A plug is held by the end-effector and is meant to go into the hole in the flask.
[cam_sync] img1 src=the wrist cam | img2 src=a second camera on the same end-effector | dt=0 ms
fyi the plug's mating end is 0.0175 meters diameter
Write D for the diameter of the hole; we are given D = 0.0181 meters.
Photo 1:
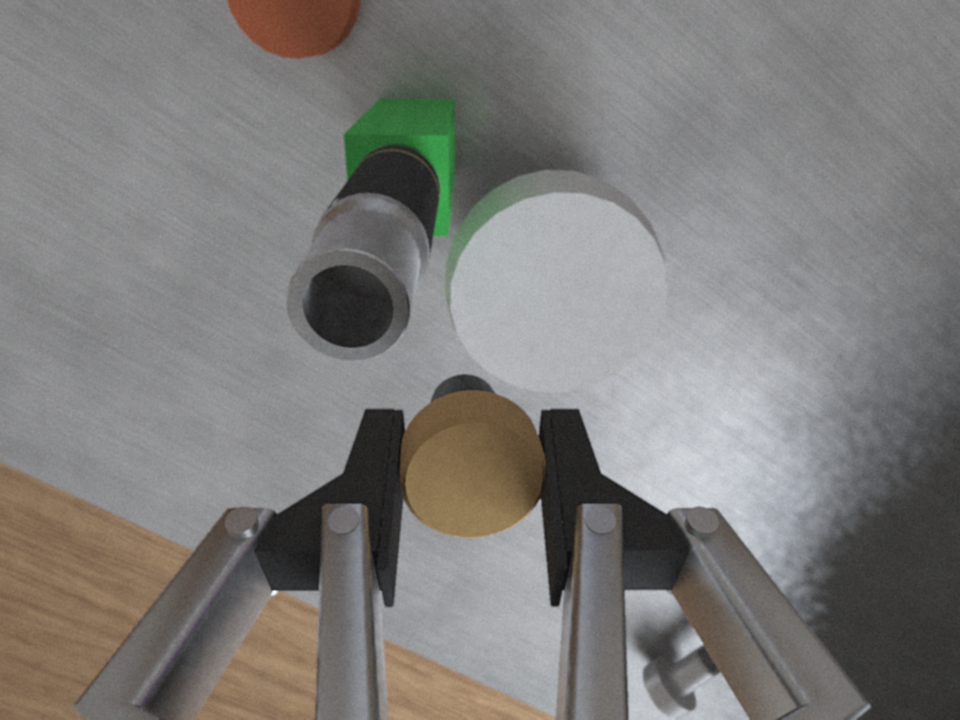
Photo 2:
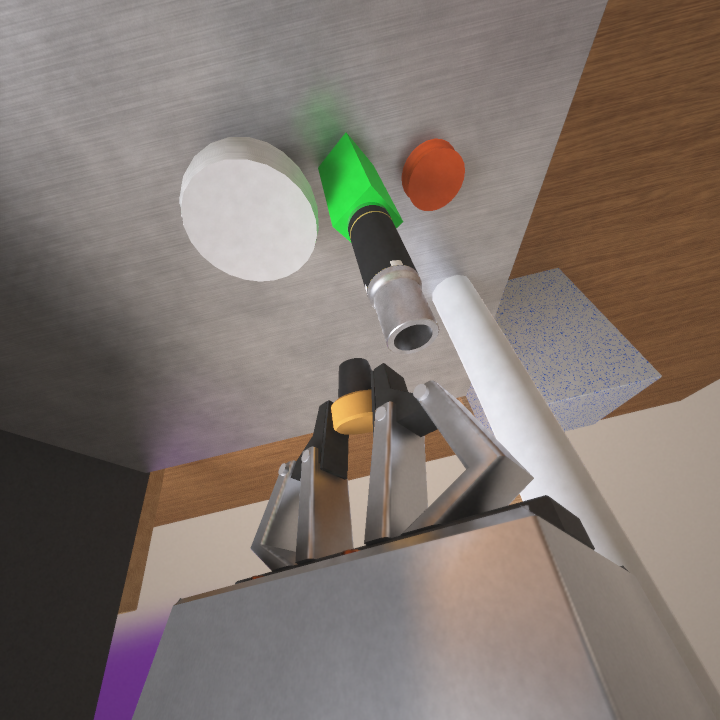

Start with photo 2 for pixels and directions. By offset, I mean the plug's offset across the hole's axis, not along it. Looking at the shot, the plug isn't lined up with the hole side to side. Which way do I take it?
Right
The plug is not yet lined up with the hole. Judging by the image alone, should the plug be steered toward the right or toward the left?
Toward the right
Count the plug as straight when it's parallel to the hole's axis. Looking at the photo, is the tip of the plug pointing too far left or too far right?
It's pointing too far right.
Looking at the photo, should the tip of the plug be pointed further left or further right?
It should be pointed further left.
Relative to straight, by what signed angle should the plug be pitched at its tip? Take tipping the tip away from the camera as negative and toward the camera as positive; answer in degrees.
-5°
